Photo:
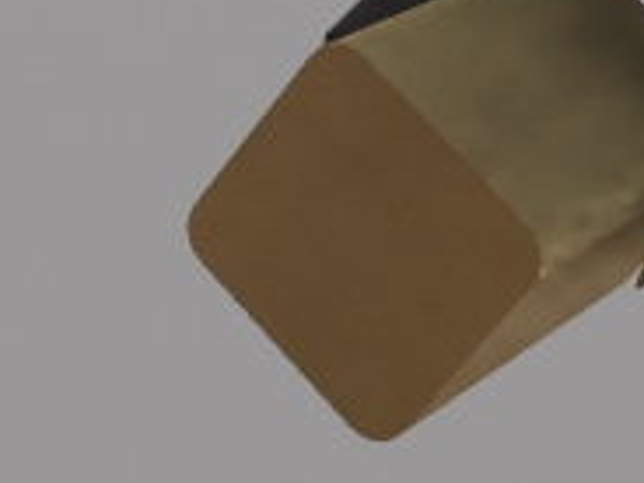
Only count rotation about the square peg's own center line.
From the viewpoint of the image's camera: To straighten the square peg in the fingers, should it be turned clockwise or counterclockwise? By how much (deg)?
10° counterclockwise
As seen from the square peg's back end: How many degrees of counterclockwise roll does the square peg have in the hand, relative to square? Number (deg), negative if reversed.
10
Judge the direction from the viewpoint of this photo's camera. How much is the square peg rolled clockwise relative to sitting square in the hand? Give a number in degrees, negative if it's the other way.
10
